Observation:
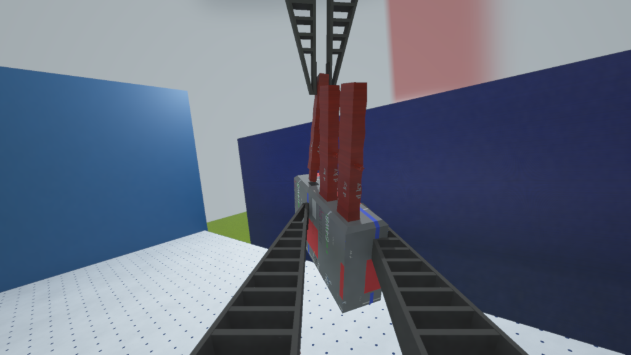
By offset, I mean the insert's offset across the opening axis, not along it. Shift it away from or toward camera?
Toward
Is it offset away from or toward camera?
Away
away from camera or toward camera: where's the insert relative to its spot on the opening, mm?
away from camera, 3.2 mm
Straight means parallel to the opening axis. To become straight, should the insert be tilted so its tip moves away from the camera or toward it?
It should be tilted so its tip moves away from the camera.
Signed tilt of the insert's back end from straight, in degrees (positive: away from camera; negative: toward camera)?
+10°
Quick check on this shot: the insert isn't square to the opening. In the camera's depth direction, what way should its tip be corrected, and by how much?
Away from the camera, 10°
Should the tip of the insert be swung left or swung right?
It should be swung right.
